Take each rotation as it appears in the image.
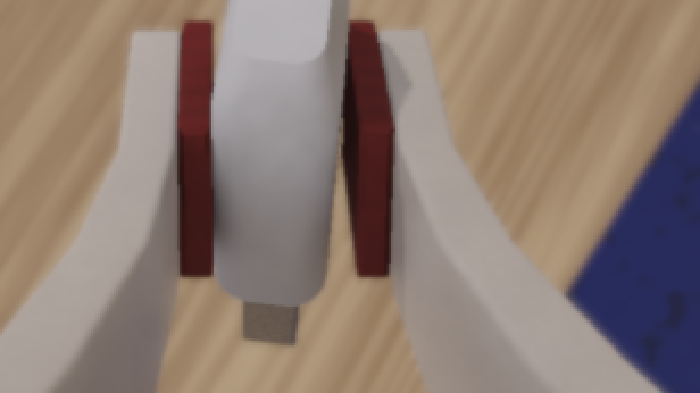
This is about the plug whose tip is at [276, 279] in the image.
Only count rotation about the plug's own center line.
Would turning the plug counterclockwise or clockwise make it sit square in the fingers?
Counterclockwise
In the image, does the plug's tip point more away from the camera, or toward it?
Away
